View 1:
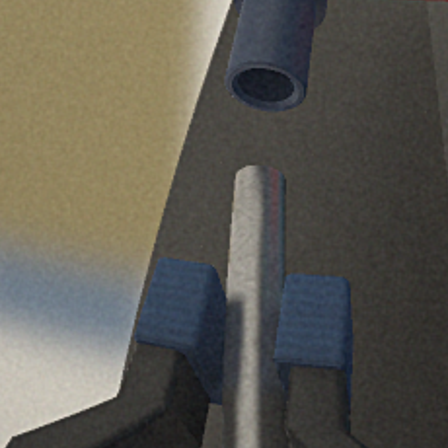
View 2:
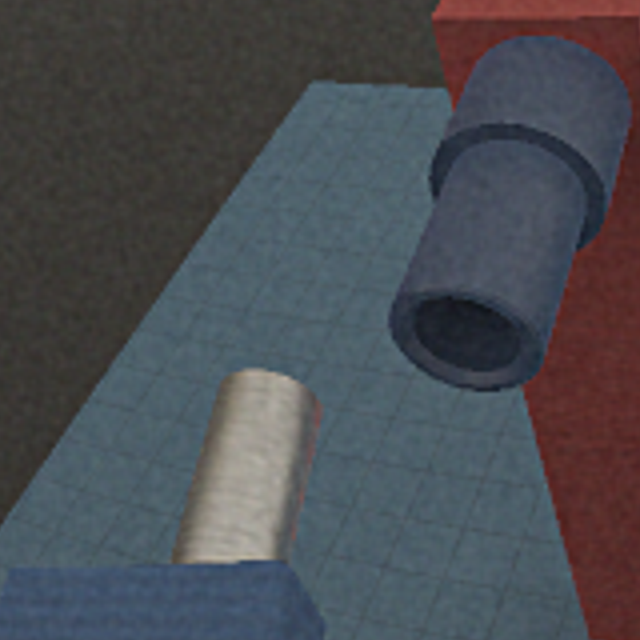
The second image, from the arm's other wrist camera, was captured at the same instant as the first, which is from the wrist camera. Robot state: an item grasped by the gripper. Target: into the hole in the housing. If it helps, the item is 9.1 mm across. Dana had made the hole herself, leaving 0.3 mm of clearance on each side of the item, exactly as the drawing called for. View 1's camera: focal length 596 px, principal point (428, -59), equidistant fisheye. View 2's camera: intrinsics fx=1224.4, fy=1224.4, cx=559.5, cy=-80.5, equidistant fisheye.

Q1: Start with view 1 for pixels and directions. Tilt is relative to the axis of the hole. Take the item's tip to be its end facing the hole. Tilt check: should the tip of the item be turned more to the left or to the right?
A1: right

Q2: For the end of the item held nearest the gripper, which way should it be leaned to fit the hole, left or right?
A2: left

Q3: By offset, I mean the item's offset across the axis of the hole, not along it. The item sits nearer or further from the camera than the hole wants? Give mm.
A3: Further, 15 mm.

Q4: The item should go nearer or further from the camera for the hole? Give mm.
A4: Nearer, 15 mm.

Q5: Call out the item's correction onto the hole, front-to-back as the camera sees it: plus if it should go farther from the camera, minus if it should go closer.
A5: -15 mm

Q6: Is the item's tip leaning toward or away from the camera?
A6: It's leaning away from the camera.

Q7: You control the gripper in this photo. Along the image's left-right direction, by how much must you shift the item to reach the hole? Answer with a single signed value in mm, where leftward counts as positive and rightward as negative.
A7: +2 mm

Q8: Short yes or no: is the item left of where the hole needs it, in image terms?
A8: No
